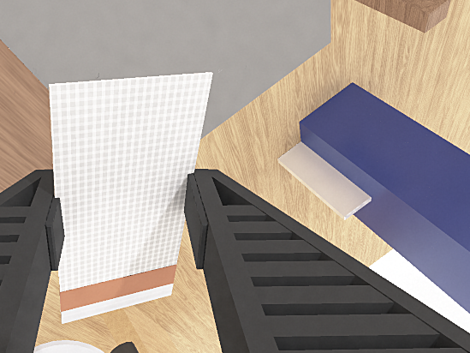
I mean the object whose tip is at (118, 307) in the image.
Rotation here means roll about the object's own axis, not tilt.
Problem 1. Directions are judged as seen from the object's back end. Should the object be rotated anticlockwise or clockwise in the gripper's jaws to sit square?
clockwise
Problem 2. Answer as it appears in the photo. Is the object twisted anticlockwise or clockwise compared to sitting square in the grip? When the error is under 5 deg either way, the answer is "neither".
anticlockwise
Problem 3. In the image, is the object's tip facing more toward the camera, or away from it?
away
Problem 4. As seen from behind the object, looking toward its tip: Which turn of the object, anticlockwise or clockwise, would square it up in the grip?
clockwise
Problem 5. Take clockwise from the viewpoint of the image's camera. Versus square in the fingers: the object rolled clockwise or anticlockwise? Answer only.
anticlockwise
